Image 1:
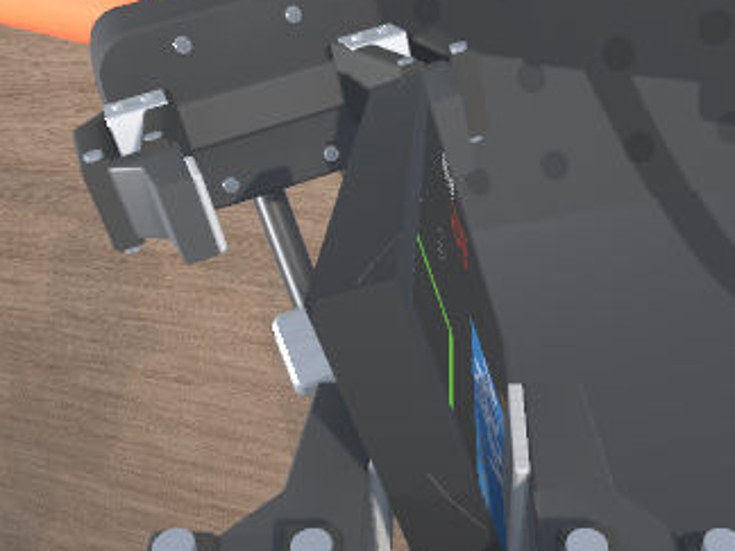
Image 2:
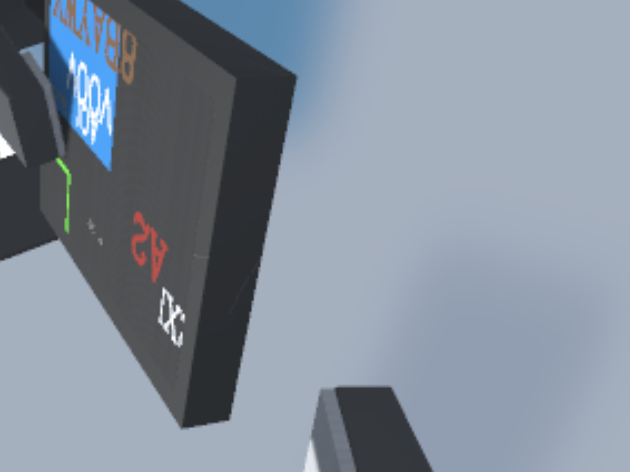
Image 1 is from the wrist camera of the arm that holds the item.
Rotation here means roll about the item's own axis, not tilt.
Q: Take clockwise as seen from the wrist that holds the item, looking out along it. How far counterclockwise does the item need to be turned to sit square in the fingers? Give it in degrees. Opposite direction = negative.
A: -17
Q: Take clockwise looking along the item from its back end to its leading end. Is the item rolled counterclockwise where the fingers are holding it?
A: Yes
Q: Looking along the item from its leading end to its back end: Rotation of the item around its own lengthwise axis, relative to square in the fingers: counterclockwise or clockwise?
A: Clockwise
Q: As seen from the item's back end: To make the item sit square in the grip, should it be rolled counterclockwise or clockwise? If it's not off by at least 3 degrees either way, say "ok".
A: Clockwise
